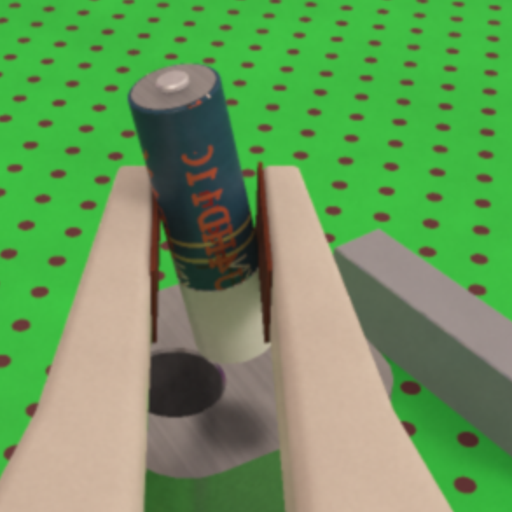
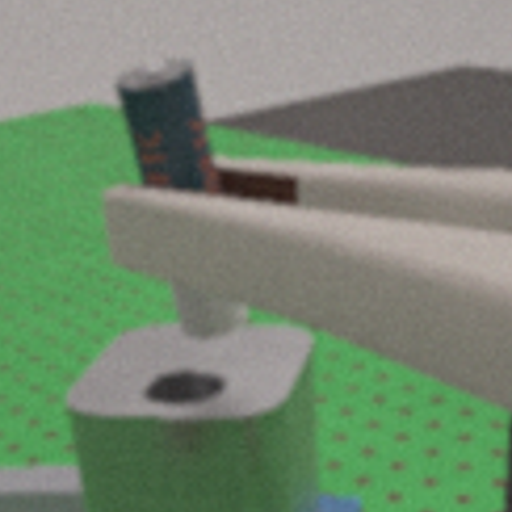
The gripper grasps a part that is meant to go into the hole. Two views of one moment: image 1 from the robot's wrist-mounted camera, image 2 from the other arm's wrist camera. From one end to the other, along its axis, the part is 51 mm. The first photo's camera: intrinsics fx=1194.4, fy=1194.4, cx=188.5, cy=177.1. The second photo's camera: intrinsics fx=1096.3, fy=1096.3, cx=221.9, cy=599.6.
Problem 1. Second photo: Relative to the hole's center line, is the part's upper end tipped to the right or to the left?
Left

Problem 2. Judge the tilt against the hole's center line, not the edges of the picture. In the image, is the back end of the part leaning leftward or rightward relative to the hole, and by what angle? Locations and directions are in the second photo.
Leftward, 8°
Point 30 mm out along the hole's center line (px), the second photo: (168, 240)
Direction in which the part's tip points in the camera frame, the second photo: [0.21, 0.71, 0.67]

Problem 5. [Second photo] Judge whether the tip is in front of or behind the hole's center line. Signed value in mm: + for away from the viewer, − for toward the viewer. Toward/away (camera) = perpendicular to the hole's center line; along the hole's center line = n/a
+7.3

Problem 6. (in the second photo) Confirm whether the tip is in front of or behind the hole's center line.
Behind
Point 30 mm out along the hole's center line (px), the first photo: (173, 243)
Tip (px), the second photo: (214, 321)

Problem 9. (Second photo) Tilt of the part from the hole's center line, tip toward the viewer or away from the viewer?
Away

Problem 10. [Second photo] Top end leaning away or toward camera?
toward
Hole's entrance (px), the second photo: (183, 386)
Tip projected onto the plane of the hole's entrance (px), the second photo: (219, 369)
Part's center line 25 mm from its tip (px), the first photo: (207, 219)
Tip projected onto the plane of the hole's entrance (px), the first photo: (235, 381)
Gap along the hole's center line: 10.4 mm
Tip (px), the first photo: (236, 336)

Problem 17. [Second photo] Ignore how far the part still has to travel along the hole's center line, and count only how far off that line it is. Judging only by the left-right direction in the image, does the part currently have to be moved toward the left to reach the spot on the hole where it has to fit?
Yes
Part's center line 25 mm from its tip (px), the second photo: (186, 207)
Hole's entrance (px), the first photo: (175, 381)

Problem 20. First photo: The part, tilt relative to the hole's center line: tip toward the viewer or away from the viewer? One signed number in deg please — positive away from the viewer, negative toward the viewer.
+1

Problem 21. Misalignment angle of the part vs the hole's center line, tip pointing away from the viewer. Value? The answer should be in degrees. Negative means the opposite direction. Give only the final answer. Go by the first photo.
+1

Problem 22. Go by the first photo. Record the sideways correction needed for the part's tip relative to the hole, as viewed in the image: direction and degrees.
Left, 12°

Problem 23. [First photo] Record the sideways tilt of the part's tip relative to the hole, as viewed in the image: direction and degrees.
Right, 12°

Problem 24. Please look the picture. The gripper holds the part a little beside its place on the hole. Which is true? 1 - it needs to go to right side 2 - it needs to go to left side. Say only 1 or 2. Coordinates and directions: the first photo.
2
